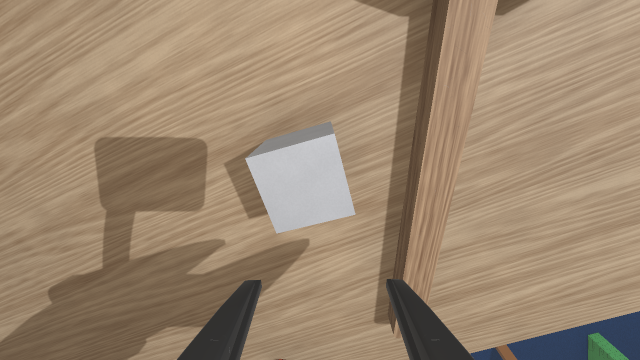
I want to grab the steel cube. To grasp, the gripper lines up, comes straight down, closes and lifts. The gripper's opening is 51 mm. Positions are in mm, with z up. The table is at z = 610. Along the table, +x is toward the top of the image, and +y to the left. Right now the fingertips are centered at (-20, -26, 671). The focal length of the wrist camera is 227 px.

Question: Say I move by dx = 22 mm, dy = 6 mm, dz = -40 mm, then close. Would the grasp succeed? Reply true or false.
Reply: true

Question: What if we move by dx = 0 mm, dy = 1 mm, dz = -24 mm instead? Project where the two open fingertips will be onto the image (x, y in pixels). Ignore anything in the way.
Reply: (270, 246) and (370, 245)

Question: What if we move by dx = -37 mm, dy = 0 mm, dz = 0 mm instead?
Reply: (269, 342) and (377, 342)
